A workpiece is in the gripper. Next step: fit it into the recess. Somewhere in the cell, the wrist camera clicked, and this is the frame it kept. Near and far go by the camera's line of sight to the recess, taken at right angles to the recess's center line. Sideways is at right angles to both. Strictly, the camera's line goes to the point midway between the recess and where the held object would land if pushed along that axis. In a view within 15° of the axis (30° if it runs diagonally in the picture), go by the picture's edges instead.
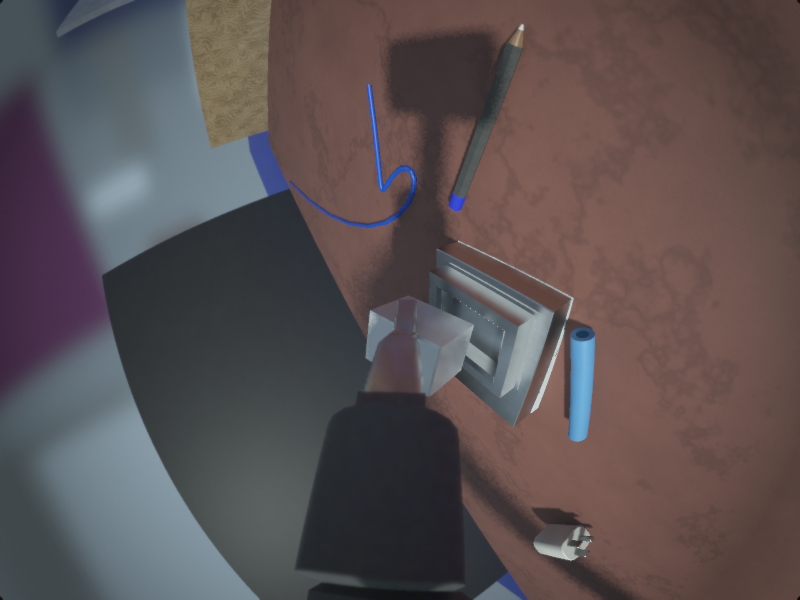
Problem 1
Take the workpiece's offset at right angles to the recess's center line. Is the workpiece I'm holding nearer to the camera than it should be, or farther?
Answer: It's farther than it should be.

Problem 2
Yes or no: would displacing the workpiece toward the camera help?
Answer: Yes

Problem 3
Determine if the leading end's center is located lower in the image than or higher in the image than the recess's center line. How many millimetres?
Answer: 8.4 mm higher

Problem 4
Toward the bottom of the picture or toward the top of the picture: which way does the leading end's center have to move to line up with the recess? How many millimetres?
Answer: 8.4 mm down

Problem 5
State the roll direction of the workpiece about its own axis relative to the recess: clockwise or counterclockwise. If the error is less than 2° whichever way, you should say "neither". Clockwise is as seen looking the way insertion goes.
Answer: neither

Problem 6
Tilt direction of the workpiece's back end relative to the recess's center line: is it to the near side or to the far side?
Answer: Near side

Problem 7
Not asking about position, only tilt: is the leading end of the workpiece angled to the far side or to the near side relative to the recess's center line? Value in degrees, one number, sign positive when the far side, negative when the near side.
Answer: +21

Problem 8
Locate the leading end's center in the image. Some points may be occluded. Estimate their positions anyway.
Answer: (435, 331)

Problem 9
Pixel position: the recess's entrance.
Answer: (465, 334)

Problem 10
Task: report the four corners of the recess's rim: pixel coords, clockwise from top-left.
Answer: (438, 290), (501, 332), (490, 379), (437, 335)

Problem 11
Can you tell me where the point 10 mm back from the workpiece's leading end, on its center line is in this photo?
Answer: (424, 338)

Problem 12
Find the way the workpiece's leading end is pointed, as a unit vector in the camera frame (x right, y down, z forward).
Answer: [0.63, -0.24, 0.74]

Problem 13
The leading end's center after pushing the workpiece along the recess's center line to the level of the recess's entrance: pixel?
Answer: (450, 324)
